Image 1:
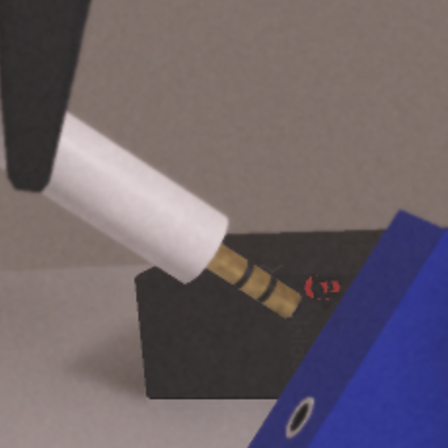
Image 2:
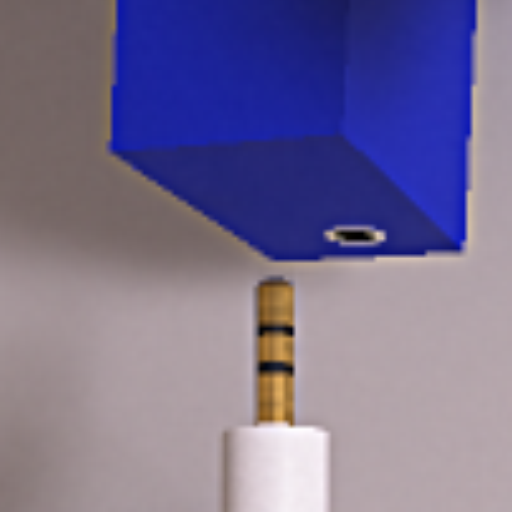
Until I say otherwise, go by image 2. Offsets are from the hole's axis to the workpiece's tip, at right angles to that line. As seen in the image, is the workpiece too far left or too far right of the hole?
Too far left
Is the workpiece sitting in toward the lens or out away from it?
in
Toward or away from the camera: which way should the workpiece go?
Away from the camera
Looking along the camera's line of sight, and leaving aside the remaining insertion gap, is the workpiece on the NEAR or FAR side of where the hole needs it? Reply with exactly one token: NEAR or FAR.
NEAR
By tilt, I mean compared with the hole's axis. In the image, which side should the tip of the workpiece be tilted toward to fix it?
Right
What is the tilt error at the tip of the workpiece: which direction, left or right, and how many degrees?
Left, 3°
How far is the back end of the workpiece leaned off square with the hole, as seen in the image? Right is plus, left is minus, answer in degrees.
3°
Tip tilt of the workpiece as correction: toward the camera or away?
As correction, the tip should be tilted 2° toward the camera.
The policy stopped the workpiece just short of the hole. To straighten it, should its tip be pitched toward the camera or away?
Its tip should be pitched toward the camera.
